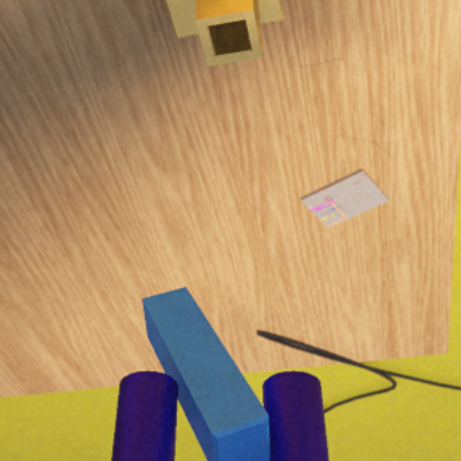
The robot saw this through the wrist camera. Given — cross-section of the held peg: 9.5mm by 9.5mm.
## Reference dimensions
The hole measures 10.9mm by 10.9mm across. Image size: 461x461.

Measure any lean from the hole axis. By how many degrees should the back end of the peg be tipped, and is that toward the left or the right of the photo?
20°, toward the left.
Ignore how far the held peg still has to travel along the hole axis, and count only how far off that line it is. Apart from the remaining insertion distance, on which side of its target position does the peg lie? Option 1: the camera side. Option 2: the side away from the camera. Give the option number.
2
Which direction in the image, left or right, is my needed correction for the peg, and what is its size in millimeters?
Right, 14.1 mm
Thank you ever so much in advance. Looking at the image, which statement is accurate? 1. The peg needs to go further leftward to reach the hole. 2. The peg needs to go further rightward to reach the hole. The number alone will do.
2
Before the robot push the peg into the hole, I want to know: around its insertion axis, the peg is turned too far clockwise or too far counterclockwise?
Too far clockwise
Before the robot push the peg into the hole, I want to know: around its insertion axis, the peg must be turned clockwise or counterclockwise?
Counterclockwise
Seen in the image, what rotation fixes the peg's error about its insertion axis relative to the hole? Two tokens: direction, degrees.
anticlockwise 11
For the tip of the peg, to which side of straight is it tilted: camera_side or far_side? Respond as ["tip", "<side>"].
["tip", "far_side"]
